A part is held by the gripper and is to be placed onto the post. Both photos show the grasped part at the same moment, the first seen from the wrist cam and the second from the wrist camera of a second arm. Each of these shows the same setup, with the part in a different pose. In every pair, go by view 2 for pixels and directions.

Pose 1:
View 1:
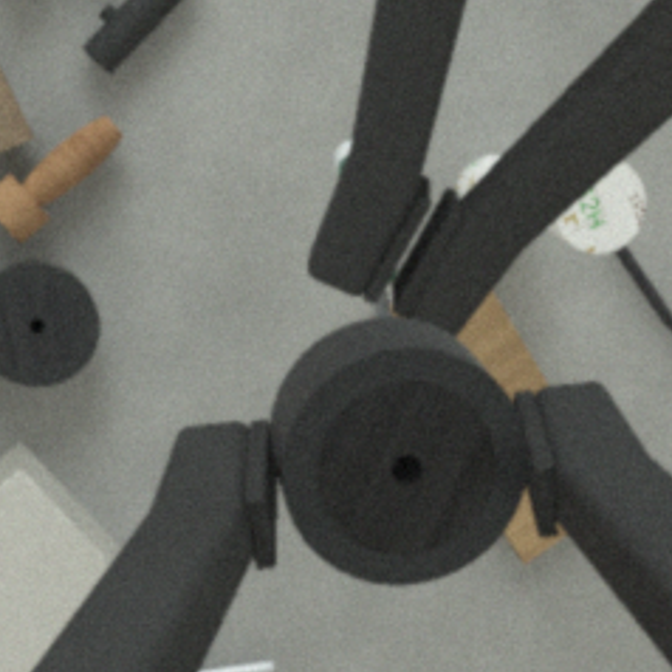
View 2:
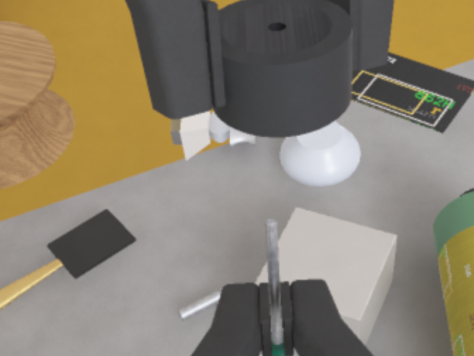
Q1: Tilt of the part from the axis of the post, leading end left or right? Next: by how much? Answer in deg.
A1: 1° right

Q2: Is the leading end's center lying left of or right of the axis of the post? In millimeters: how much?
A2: 3.9 mm right

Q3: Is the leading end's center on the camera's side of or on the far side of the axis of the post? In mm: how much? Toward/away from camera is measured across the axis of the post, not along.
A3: 1.0 mm to the camera's side

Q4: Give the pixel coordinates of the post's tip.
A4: [270, 220]

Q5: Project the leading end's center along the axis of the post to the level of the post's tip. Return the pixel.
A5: [286, 222]

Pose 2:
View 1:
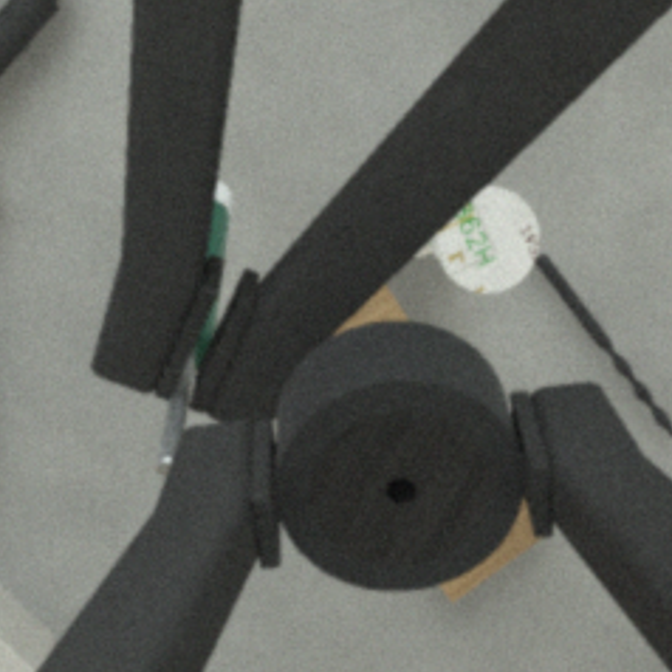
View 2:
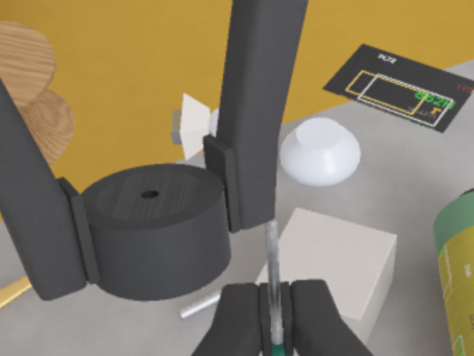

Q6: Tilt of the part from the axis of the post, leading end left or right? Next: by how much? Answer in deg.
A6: 1° right

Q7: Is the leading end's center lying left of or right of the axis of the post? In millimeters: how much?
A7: 25.9 mm left

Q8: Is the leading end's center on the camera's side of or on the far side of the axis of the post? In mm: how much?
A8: 17.6 mm to the camera's side

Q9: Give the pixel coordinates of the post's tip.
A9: [270, 220]

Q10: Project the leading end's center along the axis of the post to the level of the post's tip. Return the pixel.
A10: [163, 272]

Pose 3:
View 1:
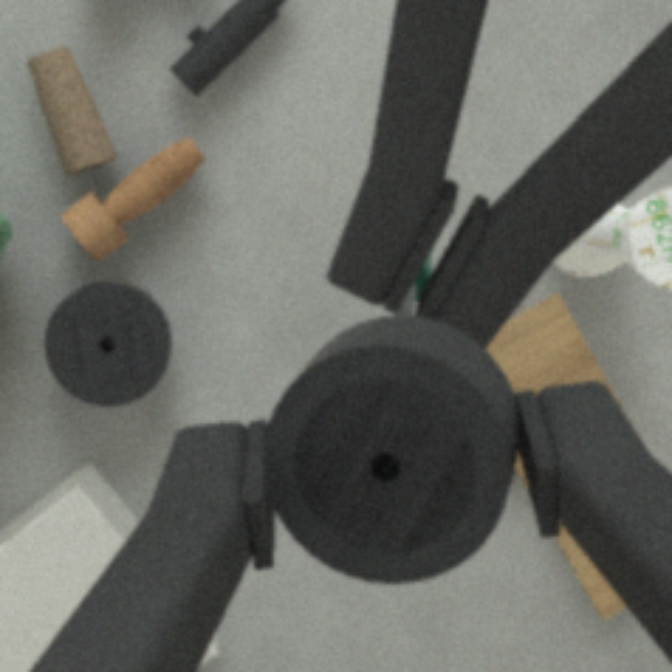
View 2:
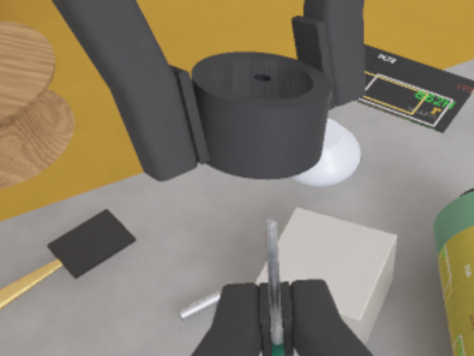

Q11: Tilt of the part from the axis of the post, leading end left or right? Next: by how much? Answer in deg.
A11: 8° left

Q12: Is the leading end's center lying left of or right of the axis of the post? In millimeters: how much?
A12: 2.5 mm left

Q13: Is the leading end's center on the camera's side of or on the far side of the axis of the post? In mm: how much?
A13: 0.8 mm to the far side

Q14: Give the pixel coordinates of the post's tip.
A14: [270, 220]

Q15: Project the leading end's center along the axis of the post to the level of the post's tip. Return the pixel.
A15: [260, 219]

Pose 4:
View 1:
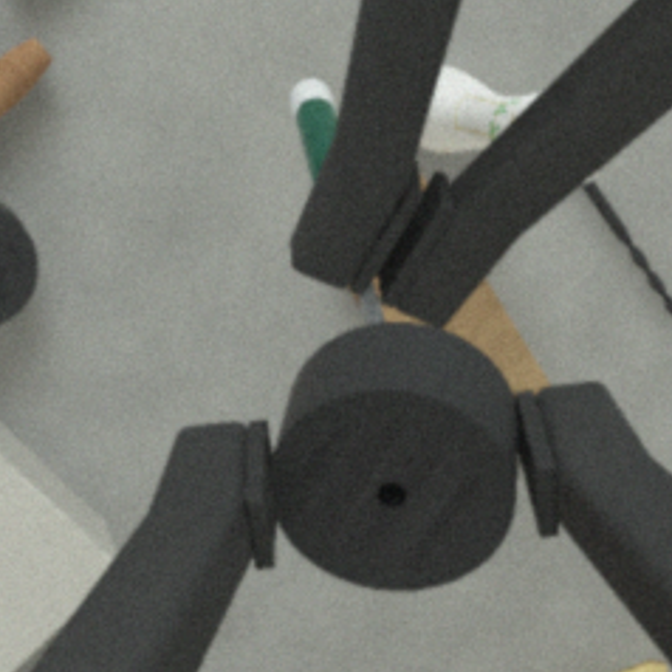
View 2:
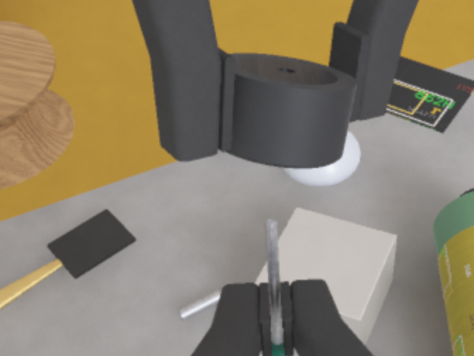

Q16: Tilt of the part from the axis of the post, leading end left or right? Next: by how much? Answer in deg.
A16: 11° left

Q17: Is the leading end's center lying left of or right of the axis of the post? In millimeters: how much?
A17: 2.1 mm right

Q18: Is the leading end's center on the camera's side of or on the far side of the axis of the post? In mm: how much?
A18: 2.3 mm to the camera's side

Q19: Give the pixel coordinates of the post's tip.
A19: [270, 220]

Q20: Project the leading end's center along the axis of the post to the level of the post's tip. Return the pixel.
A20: [279, 225]

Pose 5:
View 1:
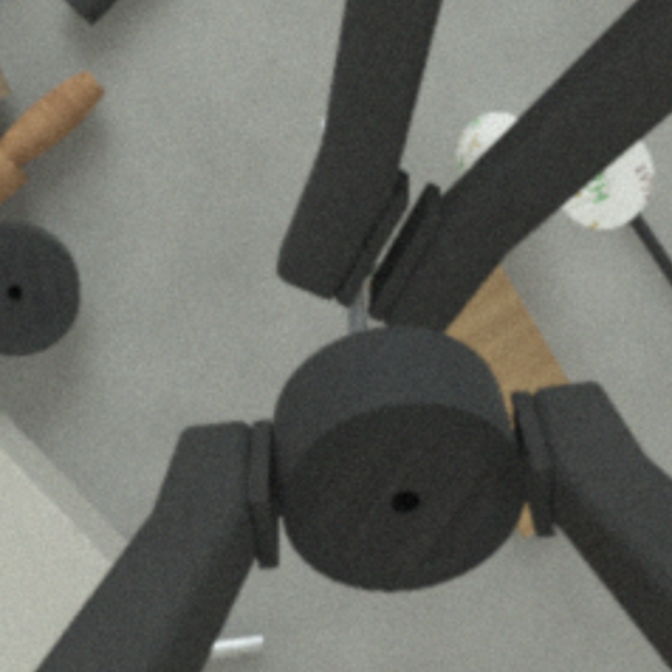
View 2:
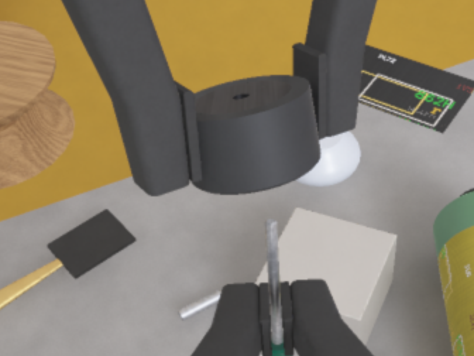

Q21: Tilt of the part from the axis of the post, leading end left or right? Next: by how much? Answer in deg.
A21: 8° right

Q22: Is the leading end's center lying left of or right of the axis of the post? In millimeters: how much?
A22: 2.7 mm left

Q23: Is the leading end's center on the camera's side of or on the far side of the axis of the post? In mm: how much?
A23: 1.7 mm to the camera's side

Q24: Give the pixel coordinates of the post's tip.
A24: [270, 220]

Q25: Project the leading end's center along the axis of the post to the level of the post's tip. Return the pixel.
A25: [260, 225]

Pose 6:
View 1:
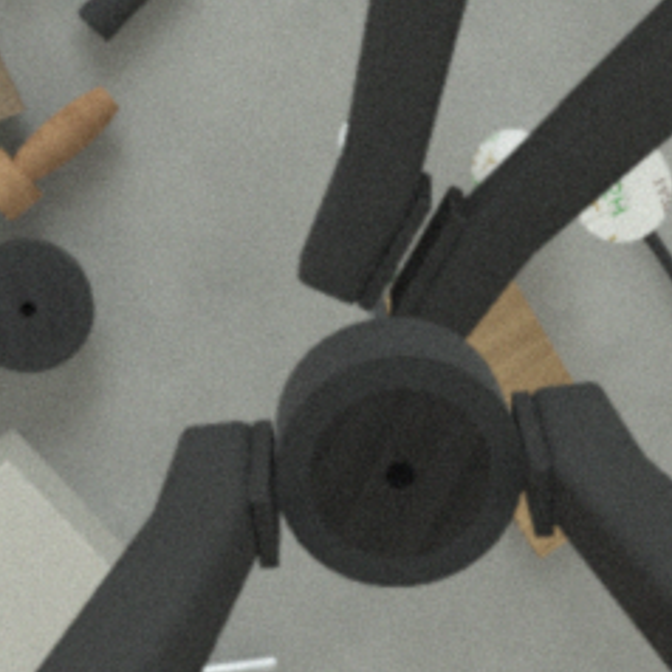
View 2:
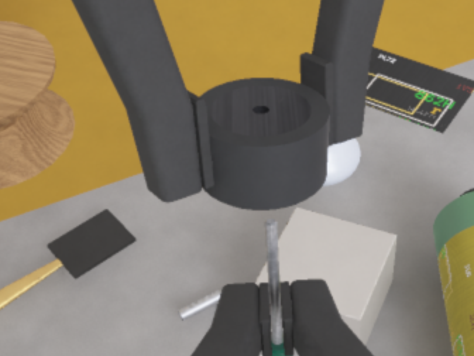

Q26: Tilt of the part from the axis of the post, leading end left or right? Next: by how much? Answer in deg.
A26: 2° left

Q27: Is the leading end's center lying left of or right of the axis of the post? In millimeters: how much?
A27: 1.3 mm left

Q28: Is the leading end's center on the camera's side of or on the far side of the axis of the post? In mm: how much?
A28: 1.8 mm to the far side

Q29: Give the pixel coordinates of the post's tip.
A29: [270, 220]

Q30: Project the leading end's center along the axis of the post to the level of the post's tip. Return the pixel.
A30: [265, 217]
